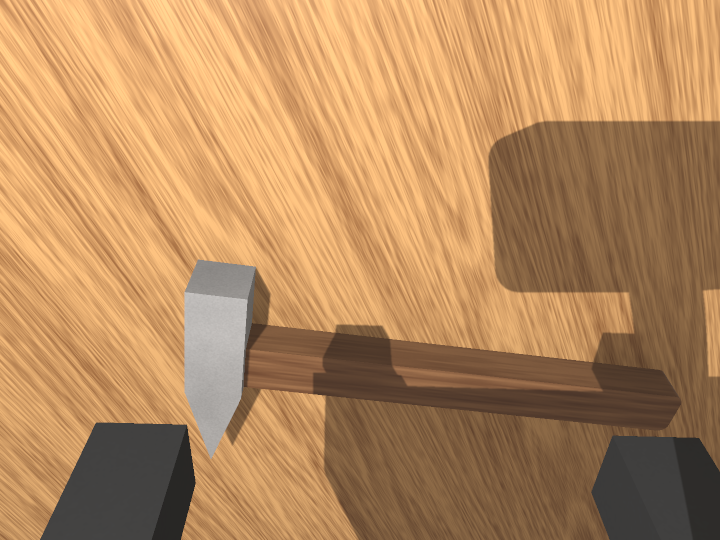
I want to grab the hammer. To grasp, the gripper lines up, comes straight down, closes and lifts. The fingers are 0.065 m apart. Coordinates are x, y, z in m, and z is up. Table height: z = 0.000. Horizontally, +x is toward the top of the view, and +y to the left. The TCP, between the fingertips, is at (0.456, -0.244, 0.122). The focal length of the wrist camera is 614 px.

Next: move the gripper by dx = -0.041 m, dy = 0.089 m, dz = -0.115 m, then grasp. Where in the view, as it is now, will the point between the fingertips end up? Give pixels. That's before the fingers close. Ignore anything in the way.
(121, 281)

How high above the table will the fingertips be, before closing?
0.007 m

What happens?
A finger hits the hammer on the way in.
